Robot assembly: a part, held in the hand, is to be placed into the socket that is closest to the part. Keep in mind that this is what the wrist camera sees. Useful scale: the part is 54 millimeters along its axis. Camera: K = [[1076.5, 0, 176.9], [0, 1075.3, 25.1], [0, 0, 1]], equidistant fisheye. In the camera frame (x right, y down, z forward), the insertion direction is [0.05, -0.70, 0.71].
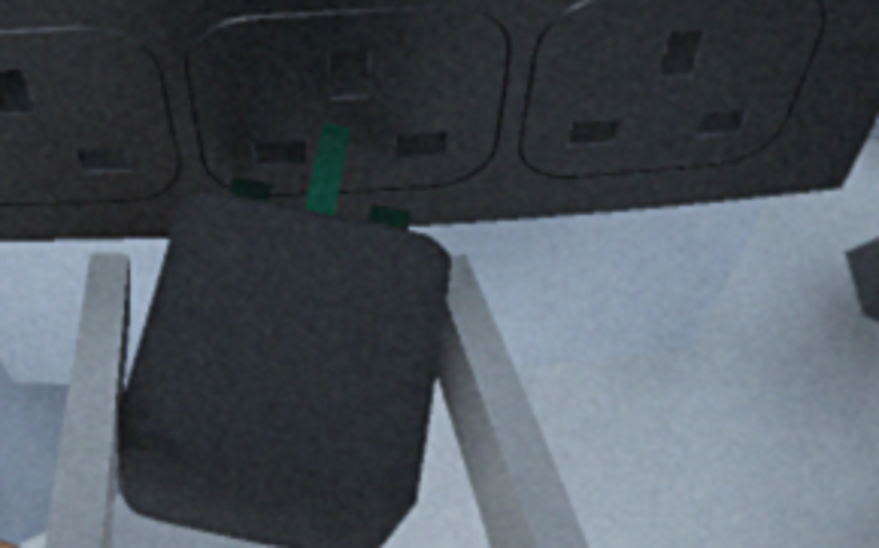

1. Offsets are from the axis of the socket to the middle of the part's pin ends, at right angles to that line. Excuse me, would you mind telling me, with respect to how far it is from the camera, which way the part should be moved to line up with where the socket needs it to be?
Nearer the camera

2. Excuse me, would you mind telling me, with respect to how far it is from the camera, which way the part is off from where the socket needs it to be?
Too far from the camera

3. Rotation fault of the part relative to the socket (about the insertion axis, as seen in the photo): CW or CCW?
CW

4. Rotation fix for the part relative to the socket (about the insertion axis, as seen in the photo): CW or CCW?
CCW

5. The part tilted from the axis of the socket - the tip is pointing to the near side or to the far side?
near side

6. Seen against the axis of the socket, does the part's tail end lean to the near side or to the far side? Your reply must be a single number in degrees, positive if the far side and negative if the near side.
3.1

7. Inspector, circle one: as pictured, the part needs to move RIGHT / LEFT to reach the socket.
Right

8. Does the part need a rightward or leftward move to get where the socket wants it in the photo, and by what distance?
Rightward, 4 mm

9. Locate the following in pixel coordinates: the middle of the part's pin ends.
[328, 166]

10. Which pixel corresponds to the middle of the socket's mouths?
[349, 110]

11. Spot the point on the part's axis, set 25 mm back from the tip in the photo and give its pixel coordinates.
[297, 314]

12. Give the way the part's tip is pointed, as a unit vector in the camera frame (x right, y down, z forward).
[0.24, -0.74, 0.63]

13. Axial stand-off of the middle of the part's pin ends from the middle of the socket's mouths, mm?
6 mm

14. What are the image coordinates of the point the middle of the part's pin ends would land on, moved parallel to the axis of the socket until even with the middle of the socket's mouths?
[326, 136]

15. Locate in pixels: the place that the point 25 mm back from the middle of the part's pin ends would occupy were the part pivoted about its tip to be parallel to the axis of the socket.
[335, 311]
